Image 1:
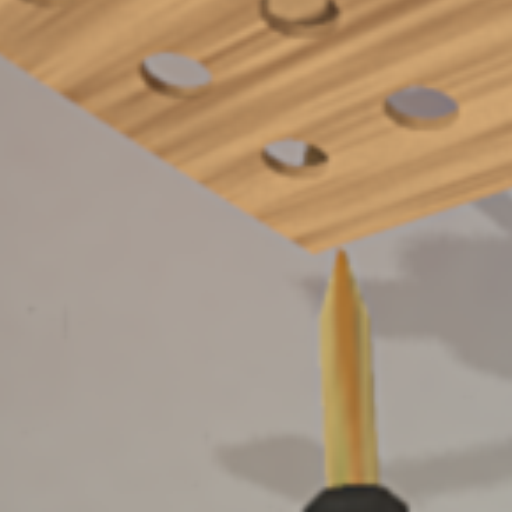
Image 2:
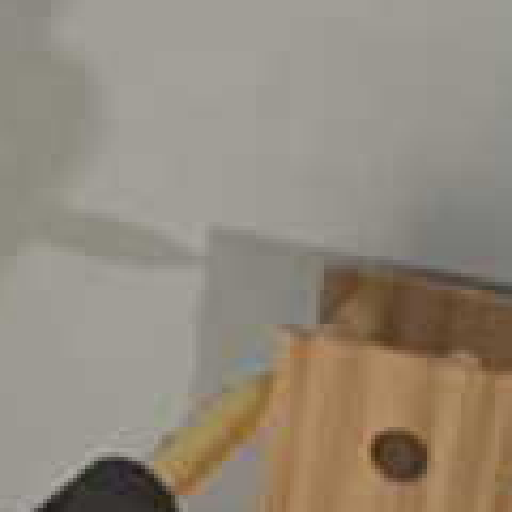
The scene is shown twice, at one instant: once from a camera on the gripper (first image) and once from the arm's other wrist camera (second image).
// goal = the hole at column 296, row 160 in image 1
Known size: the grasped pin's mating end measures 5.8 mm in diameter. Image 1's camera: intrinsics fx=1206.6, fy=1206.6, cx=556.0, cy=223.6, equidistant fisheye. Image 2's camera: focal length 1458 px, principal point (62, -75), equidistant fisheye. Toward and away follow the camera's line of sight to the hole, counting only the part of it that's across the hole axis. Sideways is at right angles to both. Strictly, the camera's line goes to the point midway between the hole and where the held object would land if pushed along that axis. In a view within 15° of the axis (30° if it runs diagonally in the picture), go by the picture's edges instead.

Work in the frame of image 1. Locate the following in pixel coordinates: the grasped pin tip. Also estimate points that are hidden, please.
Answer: (341, 250)
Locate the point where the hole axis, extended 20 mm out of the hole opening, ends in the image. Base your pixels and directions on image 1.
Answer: (266, 334)
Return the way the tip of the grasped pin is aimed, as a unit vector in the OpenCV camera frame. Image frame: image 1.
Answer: [-0.11, -0.90, 0.41]
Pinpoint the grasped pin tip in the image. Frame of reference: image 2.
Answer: (274, 374)
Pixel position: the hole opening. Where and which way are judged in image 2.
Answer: (397, 457)
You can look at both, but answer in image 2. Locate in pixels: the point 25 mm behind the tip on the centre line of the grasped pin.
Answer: (158, 481)
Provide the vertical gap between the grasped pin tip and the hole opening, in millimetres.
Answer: 1.1 mm
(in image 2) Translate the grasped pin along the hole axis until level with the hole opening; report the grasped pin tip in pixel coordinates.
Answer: (277, 370)
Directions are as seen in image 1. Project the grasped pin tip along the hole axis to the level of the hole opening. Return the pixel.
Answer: (342, 241)
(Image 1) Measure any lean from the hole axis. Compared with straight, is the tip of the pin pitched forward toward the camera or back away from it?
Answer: The tip is pitched forward toward the camera.
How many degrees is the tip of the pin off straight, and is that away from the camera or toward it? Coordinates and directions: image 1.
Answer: 4°, toward the camera
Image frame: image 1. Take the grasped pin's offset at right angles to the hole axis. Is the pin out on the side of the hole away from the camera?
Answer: Yes
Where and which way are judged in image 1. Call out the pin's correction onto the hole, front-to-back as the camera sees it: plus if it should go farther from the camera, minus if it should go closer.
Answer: -15.9 mm
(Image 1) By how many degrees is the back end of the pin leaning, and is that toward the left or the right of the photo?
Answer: 10°, toward the right.
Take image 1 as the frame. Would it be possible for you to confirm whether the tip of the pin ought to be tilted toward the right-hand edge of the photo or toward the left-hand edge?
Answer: It ought to be tilted toward the right-hand edge.
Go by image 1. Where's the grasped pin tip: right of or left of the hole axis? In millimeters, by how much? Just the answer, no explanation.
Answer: right, 6.5 mm
